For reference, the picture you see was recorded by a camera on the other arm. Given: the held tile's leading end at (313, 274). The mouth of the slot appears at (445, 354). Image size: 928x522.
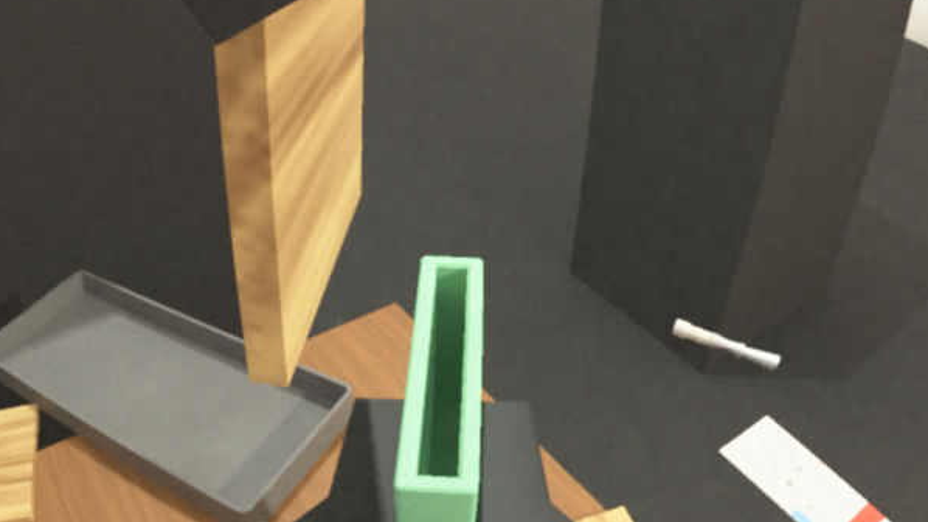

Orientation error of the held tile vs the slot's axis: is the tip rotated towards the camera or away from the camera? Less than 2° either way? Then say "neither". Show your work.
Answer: If it were straight, the held tile would be seen about 53° from end-on
It's seen about 53° from end-on
Its tail end leans 53 - 53 = 0°
Answer: neither

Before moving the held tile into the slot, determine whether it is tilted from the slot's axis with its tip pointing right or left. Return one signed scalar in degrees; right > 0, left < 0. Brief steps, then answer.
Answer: Tip at (313, 274)
30 mm back along its center line: (307, 81)
If it were straight, that would be at (293, 82)
The difference has a component of 14.6 px right
At about 8.02 px/mm, that's 14.6 / 8.02 = 1.8 mm
Its tail end leans asin(1.8 / 30) = 3° that way, so its tip points left
Answer: -3

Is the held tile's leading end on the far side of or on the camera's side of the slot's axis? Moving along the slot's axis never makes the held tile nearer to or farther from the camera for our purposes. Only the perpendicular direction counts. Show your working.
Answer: Tip at (313, 274), slot at (445, 354)
Gap along the axis ≈ 15.8 mm
Pushed straight in, it lands at (323, 353)
Its miss has a component of 7.7 px away from the camera
Scale that way ≈ 4.36 px/mm
Offset = 7.7 / 4.36 = 1.8 mm
Answer: far side

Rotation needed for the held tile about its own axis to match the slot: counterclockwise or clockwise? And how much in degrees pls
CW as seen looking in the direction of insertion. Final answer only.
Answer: 3° counterclockwise
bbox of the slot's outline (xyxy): [415, 264, 467, 475]
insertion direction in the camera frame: [0.01, 0.77, 0.64]
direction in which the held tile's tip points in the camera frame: [-0.05, 0.78, 0.63]
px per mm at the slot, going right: 6.3
